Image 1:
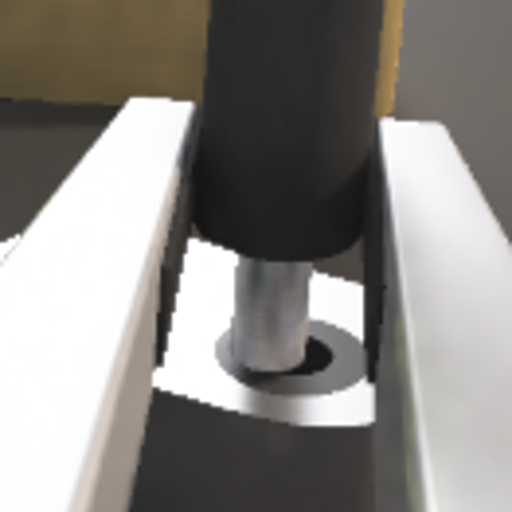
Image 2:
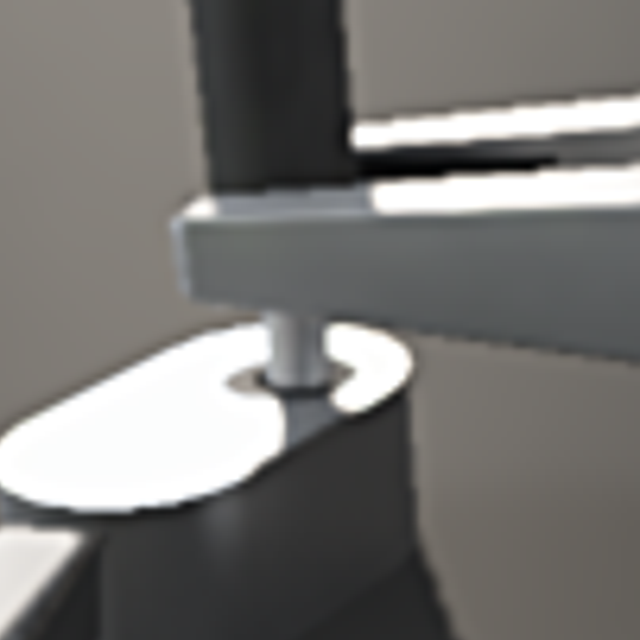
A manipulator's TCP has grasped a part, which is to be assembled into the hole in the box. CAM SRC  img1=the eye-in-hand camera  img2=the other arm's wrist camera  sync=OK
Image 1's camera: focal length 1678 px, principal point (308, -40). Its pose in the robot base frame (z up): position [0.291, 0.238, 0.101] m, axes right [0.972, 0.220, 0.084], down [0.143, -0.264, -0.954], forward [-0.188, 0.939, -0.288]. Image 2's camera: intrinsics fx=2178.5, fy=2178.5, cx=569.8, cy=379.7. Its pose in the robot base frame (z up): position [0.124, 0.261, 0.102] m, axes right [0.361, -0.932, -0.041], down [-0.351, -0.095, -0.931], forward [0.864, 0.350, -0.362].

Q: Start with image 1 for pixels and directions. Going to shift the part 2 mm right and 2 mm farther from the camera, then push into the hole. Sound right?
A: Yes. It's already straight, so go ahead.
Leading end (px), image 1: (265, 361)
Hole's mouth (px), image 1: (292, 354)
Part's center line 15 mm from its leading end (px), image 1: (282, 171)
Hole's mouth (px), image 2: (290, 377)
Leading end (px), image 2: (302, 384)
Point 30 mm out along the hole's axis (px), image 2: (256, 18)
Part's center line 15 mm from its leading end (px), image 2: (285, 208)
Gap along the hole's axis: 0 mm
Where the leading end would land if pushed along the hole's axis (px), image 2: (302, 386)
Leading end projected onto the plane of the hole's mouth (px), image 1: (265, 363)
